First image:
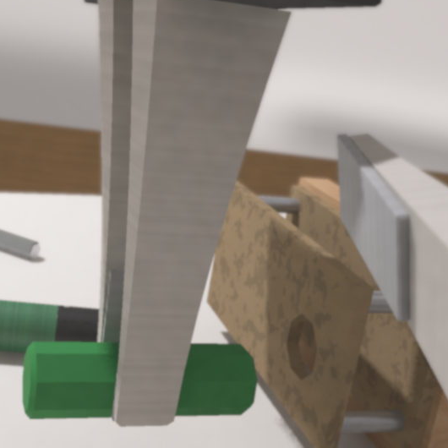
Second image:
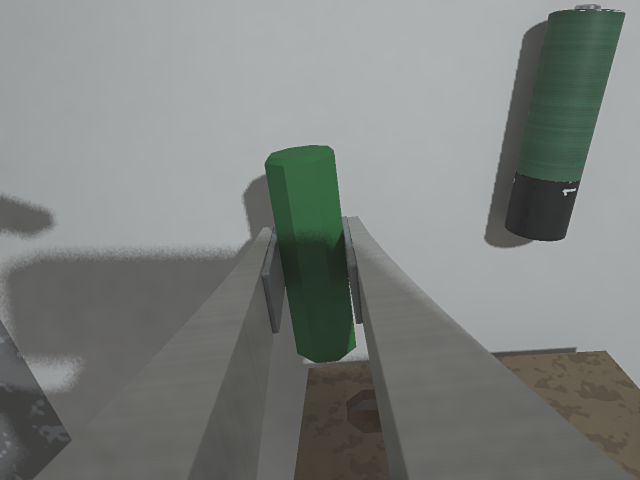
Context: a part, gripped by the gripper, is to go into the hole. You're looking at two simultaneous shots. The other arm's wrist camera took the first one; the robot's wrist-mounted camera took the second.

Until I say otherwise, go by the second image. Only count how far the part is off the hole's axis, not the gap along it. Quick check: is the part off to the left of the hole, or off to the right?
It's off to the left.
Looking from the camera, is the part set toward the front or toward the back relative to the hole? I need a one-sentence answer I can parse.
It is set toward the back.
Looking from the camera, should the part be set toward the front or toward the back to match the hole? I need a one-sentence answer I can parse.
It should be set toward the front.
